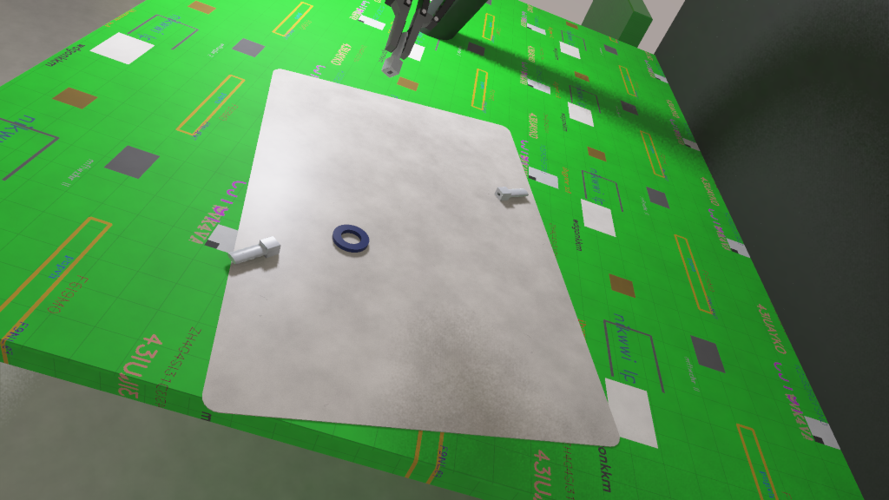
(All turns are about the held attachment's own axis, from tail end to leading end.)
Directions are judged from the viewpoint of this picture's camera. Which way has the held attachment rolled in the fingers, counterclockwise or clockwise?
Clockwise
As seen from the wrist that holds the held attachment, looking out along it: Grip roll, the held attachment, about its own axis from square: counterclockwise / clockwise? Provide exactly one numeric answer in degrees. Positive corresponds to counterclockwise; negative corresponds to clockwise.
18
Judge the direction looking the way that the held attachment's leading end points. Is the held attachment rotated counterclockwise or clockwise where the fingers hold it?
Counterclockwise
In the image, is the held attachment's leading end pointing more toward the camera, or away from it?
Toward
